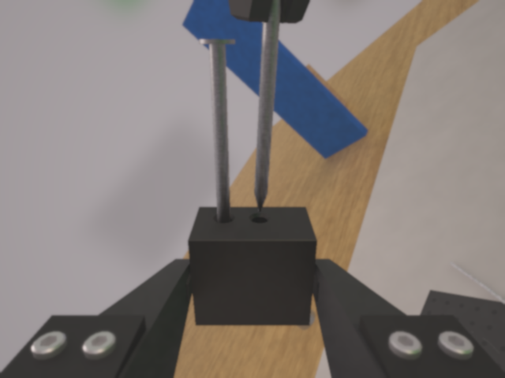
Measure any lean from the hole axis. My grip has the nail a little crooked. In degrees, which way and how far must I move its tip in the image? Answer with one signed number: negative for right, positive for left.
-2.7°
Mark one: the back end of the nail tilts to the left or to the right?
right
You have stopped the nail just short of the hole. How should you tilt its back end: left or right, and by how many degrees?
Left, 2.7°
